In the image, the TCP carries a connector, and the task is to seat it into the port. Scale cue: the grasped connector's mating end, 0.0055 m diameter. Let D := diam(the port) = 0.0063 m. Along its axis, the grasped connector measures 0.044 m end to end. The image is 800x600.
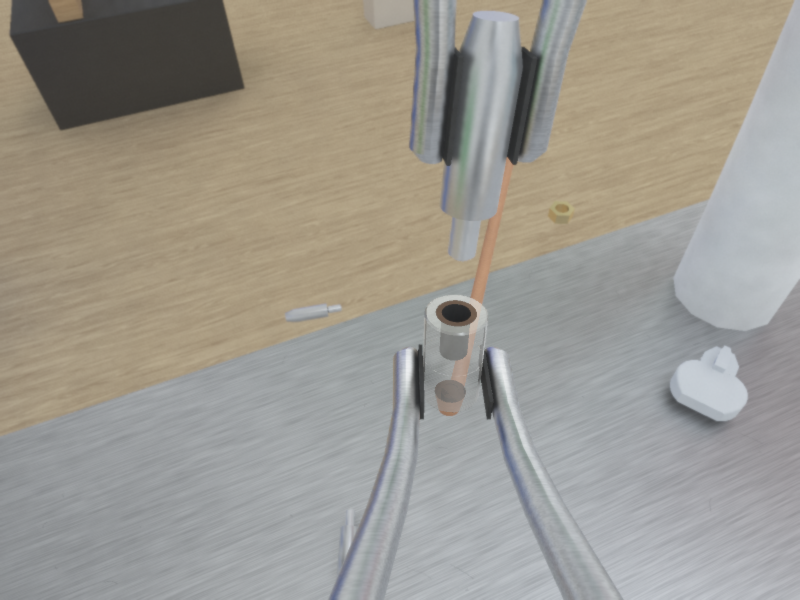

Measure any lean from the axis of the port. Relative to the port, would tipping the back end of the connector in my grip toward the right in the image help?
No
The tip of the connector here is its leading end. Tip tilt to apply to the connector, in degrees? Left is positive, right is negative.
-3°
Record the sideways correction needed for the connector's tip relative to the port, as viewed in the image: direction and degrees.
Right, 3°
